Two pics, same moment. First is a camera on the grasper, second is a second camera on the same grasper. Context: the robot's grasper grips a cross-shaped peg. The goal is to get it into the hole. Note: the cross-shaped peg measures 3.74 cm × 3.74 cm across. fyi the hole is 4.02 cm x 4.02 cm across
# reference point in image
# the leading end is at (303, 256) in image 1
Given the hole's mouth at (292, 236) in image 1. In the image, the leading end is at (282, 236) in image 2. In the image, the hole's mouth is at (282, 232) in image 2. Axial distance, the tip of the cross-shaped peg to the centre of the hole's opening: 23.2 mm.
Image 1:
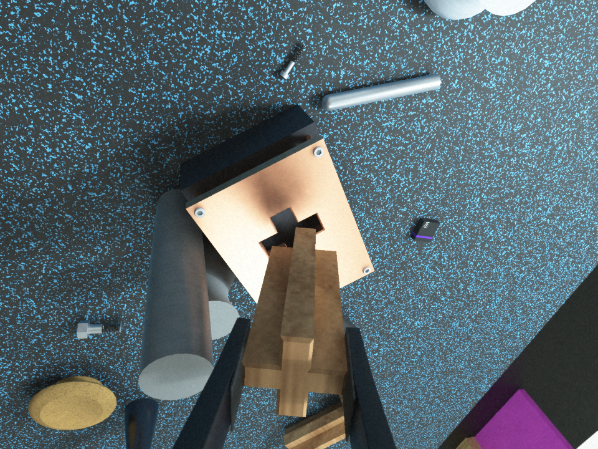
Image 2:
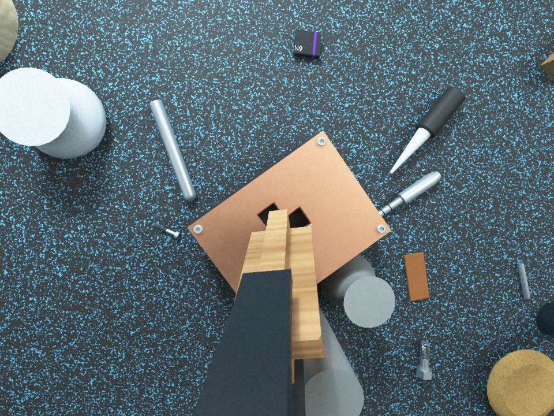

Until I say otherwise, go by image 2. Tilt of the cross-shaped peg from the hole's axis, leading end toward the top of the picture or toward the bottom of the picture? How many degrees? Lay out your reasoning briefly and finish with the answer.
Leading end at (282, 236)
30 mm back along its center line: (280, 262)
If it were straight, that would be at (286, 244)
The difference has a component of 18.3 px toward the bottom of the picture
At about 1.8 px/mm, that's 18.3 / 1.8 = 10.2 mm
Its back end leans asin(10.2 / 30) = 20° that way, so its leading end points toward the top of the picture
Answer: 20° up

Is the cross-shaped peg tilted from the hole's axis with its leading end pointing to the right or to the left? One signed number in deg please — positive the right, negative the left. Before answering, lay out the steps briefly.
Leading end at (282, 236)
30 mm back along its center line: (280, 262)
If it were straight, that would be at (286, 244)
The difference has a component of 5.9 px to the left
At about 1.81 px/mm, that's 5.9 / 1.81 = 3.3 mm
Its back end leans asin(3.3 / 30) = 6° that way, so its leading end points to the right
Answer: 6

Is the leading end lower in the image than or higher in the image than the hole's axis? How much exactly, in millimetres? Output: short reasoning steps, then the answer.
Leading end at (282, 236), hole at (282, 232)
Gap along the axis ≈ 23.2 mm
Pushed straight in, it lands at (279, 231)
Its miss has a component of 0.8 px toward the top of the picture
Scale that way ≈ 1.42 px/mm
Offset = 0.8 / 1.42 = 0.6 mm
Answer: 0.6 mm higher

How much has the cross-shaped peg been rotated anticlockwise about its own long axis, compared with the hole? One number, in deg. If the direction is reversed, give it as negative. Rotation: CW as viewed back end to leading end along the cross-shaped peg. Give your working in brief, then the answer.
Across its leading end, its midline runs from (255, 239) to (309, 233)
Matched to the hole, that would run from (260, 249) to (305, 222)
So it's rolled about 27° clockwise
Answer: -27
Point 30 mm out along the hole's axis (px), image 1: (305, 265)
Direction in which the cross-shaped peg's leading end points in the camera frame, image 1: [0.05, -0.39, 0.92]
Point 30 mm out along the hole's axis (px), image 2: (285, 238)
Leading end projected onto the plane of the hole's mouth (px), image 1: (293, 234)
